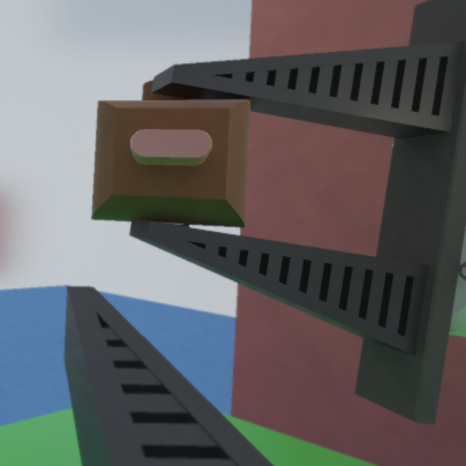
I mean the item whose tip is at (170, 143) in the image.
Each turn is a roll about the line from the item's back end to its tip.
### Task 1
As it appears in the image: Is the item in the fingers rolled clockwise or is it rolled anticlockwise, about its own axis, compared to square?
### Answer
Anticlockwise
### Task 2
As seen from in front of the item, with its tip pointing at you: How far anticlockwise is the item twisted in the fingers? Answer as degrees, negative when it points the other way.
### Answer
6
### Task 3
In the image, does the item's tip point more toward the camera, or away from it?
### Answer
Toward
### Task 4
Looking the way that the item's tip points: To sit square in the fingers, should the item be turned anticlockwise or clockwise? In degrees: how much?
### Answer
Anticlockwise, 6 degrees
